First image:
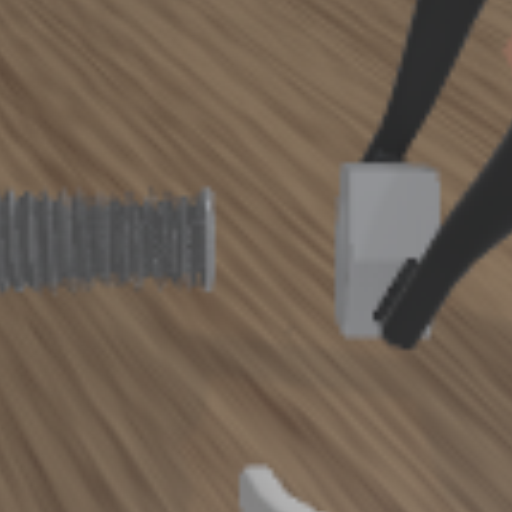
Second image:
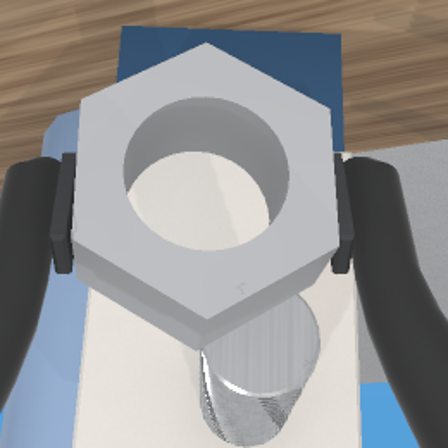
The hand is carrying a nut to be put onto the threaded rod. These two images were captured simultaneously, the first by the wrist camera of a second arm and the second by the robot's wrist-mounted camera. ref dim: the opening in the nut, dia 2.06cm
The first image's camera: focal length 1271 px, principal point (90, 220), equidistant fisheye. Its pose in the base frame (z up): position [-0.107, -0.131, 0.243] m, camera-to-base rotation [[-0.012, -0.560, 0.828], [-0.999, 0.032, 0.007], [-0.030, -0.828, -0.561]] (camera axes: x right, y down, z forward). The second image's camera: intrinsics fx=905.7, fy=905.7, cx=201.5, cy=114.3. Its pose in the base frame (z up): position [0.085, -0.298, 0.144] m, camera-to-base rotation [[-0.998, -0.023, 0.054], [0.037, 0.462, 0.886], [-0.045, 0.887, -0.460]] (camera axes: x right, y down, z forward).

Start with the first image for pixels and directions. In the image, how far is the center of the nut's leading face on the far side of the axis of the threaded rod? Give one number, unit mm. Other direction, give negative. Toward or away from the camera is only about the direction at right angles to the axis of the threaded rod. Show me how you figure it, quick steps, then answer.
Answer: The first image: leading end at (342, 246), threaded rod at (211, 239)
The second image: leading end at (196, 218), threaded rod at (260, 335)
Let g be the gap along the axis, d the offset away from the first image's camera, and s the offset downward in the first image
s ≈ 1.6 mm
In the first image it looks 25.7 mm out along the axis: 1.0 g - 0.06 d = 25.7
In the second image it looks -12.4 mm across the axis (right is positive): -0.92 d + 0.39 s = -12.4
Solving: g = 26.5 mm, d = 14.2 mm
Answer: 14.2
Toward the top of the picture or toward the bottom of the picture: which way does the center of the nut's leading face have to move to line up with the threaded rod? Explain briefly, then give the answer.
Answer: Leading end at (342, 246), threaded rod at (211, 239)
Gap along the axis ≈ 26.5 mm
Pushed straight on, it lands at (207, 248)
Its miss has a component of 8.3 px toward the bottom of the picture
Scale that way ≈ 5.28 px/mm
Offset = 8.3 / 5.28 = 1.6 mm
Answer: Up
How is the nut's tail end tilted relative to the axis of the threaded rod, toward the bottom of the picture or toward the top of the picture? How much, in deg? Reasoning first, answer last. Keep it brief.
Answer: Leading end at (342, 246)
10 mm back along its center line: (392, 248)
If it were straight, that would be at (391, 245)
The difference has a component of 2.1 px toward the bottom of the picture
At about 5.08 px/mm, that's 2.1 / 5.08 = 0.4 mm
Its tail end leans asin(0.4 / 10) = 2° that way, so its leading end points toward the top of the picture
Answer: 2° down
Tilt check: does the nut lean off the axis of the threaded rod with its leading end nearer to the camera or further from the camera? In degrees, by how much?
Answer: 4° further
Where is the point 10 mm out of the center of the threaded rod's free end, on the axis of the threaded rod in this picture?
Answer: (266, 239)
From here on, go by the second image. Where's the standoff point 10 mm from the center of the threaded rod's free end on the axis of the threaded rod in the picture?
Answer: (264, 319)
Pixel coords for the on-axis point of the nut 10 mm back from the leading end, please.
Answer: (202, 191)
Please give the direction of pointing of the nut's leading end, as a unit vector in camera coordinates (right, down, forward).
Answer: [-0.08, 0.45, 0.89]
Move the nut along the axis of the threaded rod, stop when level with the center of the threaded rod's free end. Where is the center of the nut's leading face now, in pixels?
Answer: (197, 275)
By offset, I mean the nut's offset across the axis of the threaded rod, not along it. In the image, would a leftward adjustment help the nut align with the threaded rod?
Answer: No
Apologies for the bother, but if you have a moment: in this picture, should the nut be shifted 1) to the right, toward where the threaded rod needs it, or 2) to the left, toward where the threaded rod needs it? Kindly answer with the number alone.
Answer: 1
